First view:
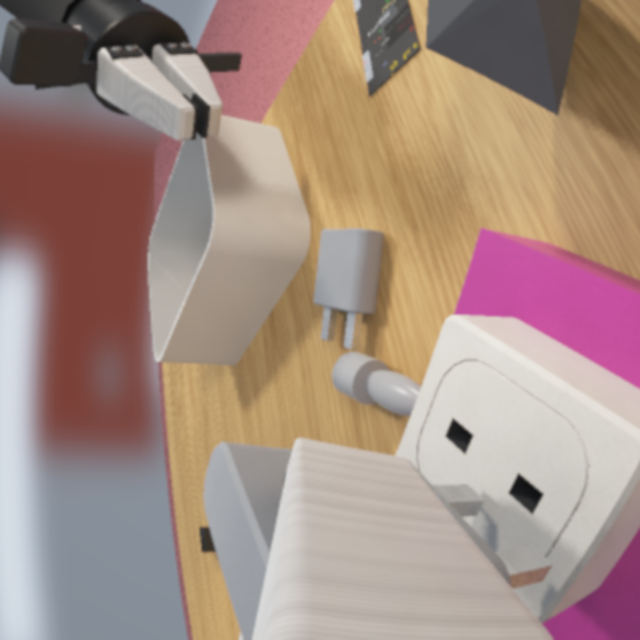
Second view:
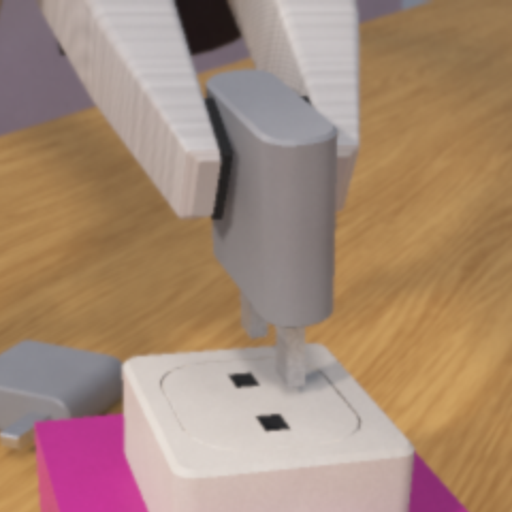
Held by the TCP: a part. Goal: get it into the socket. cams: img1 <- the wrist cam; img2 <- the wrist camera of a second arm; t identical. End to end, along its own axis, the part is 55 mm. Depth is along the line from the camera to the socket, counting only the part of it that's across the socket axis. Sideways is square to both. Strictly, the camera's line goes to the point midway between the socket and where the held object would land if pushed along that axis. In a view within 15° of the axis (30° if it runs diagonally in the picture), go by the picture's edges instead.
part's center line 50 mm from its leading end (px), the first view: (262, 541)
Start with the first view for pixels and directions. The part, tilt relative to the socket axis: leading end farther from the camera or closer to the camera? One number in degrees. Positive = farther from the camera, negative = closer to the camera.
-1
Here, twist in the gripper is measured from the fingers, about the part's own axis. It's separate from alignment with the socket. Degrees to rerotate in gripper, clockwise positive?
+5°
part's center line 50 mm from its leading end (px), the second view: (269, 126)
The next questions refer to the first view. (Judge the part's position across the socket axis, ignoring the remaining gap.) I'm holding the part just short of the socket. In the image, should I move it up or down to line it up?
up
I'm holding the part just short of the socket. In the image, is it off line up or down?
down
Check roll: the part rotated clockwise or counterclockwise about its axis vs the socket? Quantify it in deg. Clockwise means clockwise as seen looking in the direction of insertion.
counterclockwise, 4 degrees
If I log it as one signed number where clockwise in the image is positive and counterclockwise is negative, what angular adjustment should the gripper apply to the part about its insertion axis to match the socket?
4°
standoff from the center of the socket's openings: 4 mm
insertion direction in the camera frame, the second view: [-0.03, 0.87, 0.49]
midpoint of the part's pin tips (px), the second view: (271, 355)
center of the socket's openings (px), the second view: (257, 400)
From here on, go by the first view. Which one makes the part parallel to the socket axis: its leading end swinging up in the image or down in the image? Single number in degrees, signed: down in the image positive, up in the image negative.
-9
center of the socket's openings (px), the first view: (490, 463)
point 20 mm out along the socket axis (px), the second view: (260, 308)
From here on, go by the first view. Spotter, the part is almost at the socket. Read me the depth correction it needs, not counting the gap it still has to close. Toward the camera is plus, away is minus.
-3 mm
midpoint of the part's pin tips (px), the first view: (504, 529)
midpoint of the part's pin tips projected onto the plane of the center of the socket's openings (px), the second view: (271, 374)
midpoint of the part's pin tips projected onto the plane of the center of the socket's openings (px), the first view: (518, 524)
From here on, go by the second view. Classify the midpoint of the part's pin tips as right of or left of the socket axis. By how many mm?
right, 3 mm
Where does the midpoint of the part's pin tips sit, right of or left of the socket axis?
right
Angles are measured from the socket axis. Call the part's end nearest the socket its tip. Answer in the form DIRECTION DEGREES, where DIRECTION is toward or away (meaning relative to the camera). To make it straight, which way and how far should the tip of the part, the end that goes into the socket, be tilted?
toward 9
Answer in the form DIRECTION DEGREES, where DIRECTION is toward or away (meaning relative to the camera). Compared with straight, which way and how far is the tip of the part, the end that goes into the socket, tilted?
away 9
